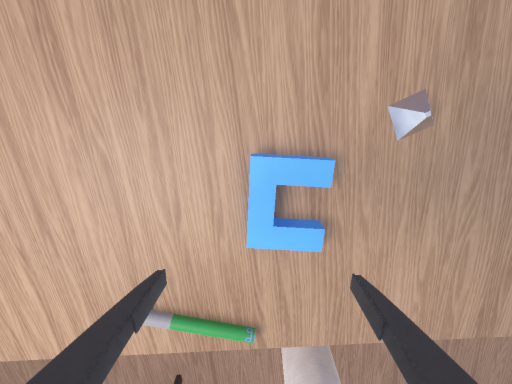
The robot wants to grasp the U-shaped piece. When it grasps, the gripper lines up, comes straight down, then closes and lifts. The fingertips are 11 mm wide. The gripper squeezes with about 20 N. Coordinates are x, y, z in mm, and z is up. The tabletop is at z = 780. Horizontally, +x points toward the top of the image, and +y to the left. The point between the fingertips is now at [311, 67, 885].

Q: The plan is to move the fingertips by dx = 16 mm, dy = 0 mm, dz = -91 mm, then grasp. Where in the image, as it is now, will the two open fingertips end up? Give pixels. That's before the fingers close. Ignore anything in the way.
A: [203, 202] and [316, 204]

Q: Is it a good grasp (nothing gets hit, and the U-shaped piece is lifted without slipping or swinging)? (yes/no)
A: yes

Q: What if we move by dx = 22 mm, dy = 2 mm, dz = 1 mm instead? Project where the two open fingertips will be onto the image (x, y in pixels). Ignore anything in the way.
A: [157, 244] and [353, 249]

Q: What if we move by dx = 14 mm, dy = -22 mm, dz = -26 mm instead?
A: [210, 235] and [370, 239]
